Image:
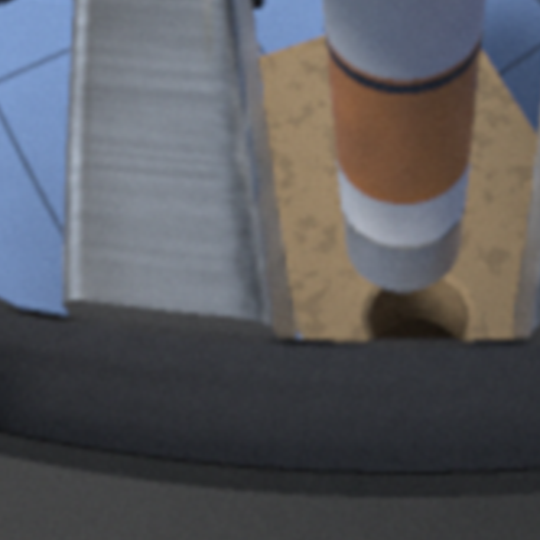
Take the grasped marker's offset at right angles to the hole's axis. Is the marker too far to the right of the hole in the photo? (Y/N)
N
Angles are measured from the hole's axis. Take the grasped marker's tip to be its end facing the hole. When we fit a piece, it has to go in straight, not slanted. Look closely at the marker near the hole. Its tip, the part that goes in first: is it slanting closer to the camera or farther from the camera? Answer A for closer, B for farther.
A
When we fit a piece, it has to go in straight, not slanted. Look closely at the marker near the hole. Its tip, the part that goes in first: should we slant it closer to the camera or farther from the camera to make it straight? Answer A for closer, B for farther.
B
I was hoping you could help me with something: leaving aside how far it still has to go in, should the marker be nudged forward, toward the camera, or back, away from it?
back
